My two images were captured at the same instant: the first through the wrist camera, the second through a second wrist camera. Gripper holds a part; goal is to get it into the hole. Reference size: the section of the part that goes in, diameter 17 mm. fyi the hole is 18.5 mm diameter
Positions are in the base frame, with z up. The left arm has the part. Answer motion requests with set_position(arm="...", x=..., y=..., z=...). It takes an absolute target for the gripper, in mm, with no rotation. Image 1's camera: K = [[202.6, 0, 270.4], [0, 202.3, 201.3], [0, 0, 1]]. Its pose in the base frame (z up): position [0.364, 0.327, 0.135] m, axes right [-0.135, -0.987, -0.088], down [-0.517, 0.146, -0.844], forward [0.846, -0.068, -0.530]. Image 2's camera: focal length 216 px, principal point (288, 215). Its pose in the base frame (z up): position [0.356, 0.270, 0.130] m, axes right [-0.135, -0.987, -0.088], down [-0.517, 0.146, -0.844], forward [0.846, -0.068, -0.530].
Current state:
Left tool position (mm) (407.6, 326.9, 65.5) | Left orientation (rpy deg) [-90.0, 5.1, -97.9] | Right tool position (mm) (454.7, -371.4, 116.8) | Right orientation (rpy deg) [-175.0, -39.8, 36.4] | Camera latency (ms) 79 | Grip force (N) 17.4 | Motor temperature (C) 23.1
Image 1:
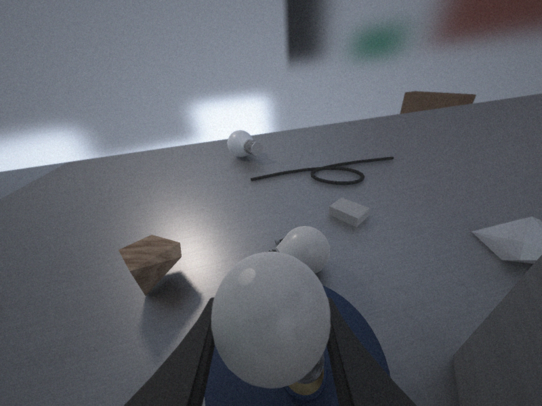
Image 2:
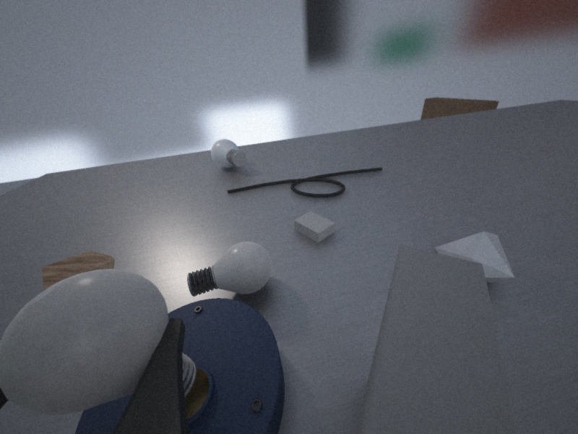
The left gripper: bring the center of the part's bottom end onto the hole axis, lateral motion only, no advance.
set_position(arm="left", x=408.6, y=327.6, z=65.5)
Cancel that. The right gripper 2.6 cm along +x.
set_position(arm="right", x=480.7, y=-371.4, z=116.8)
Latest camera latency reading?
79 ms
